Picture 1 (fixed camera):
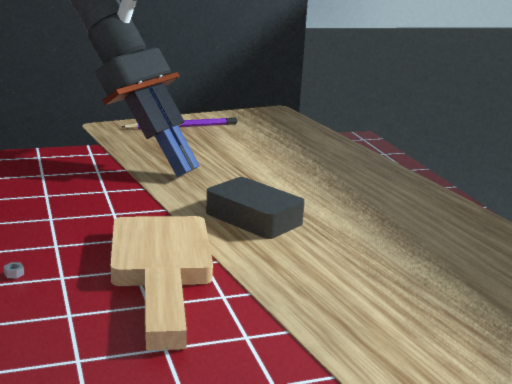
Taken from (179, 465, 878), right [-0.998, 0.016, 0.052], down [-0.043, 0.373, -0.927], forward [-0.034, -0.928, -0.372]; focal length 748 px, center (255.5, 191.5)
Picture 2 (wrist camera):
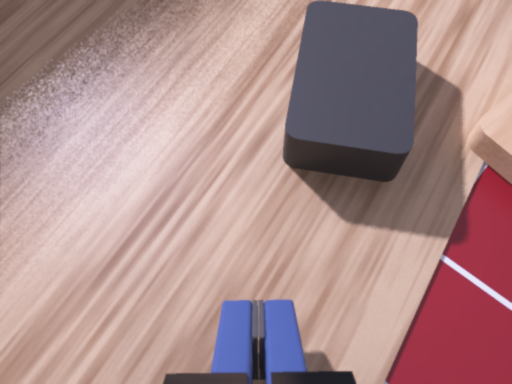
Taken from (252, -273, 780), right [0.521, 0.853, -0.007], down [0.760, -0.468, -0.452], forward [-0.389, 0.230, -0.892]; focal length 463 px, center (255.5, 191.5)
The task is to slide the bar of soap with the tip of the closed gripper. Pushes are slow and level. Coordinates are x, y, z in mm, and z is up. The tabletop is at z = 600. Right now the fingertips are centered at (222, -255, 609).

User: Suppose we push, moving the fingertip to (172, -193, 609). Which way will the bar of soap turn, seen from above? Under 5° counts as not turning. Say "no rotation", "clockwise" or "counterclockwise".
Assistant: no rotation

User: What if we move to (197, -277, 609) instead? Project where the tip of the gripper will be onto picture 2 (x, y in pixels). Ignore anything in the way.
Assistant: (173, 290)
